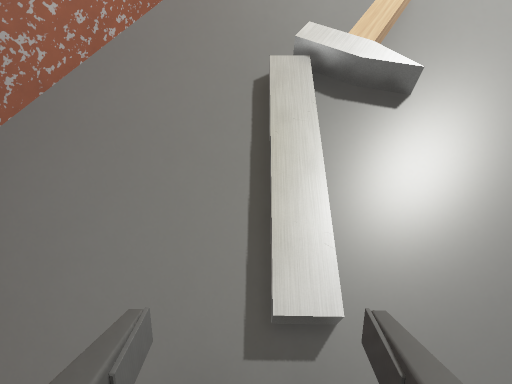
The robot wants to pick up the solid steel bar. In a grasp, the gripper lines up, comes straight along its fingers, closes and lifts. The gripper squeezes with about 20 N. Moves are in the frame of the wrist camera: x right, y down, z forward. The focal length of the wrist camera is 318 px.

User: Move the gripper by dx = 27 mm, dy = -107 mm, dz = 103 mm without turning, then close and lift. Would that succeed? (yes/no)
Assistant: no

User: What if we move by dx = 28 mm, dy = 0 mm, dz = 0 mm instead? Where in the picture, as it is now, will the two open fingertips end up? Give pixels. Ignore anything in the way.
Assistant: (235, 323) and (447, 325)

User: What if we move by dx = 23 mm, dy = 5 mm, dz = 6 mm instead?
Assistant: (222, 330) and (421, 331)

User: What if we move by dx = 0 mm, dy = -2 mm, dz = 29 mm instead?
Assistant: (173, 290) and (340, 291)

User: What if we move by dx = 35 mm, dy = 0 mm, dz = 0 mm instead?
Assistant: (256, 323) and (468, 325)
